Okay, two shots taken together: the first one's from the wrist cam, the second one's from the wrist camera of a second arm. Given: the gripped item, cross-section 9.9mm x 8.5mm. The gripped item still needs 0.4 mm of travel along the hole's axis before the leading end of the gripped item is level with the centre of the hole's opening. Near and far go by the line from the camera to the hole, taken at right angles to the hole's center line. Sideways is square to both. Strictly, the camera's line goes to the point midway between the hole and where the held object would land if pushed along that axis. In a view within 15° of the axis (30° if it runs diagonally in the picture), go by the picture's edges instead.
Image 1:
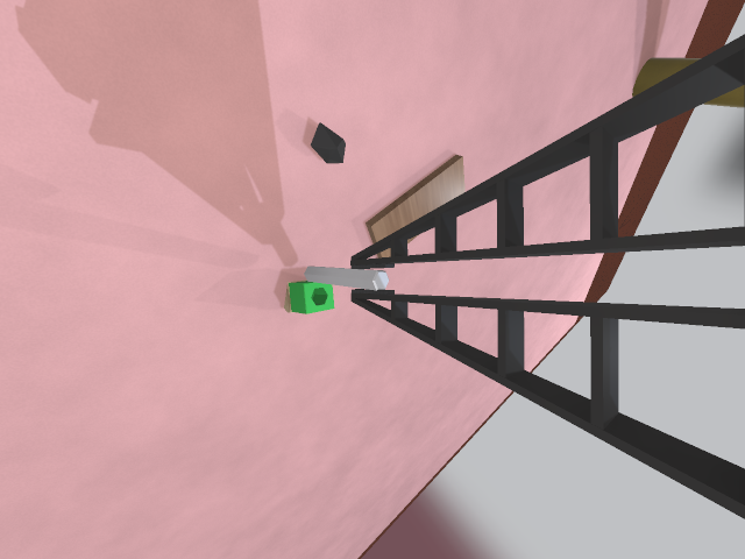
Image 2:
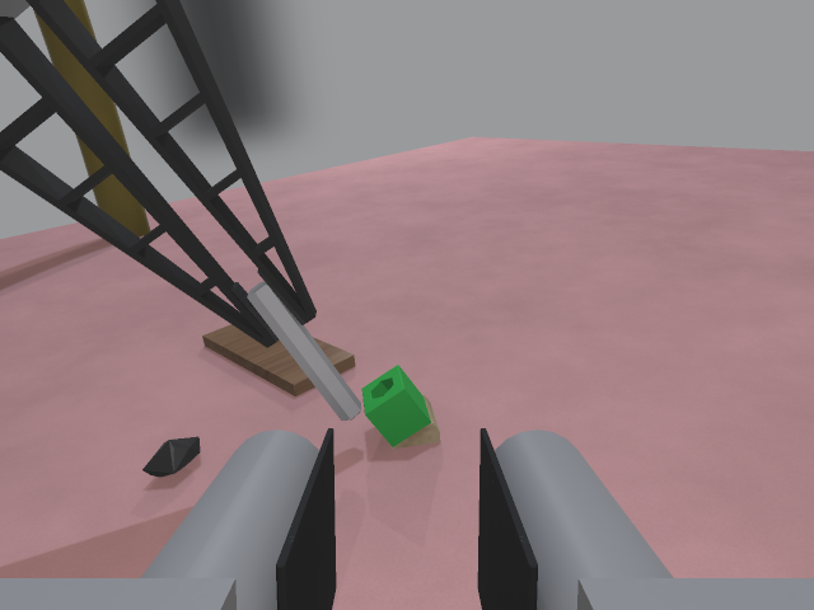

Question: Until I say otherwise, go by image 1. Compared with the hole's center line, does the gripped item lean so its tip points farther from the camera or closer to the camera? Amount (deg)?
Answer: 0°
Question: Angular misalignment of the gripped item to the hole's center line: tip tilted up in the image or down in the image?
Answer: up
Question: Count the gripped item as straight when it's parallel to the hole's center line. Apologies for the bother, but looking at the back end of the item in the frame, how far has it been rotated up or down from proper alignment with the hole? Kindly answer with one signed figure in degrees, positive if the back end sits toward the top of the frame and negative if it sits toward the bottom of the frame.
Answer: -4°
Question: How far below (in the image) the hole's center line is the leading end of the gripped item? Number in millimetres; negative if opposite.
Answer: -12.9
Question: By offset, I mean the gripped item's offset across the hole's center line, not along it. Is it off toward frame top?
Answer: Yes
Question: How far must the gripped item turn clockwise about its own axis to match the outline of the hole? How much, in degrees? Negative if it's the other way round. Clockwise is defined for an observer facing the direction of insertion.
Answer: -6
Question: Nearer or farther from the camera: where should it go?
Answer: farther
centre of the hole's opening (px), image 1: [319, 296]
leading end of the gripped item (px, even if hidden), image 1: [311, 273]
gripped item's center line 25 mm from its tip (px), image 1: [335, 276]
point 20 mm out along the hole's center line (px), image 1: [339, 297]
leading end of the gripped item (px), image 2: [352, 413]
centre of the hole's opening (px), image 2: [381, 388]
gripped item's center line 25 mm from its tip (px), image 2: [315, 364]
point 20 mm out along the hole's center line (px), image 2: [350, 350]
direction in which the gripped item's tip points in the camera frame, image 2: [0.50, 0.78, 0.38]
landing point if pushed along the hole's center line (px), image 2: [352, 413]
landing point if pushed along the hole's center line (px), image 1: [310, 273]
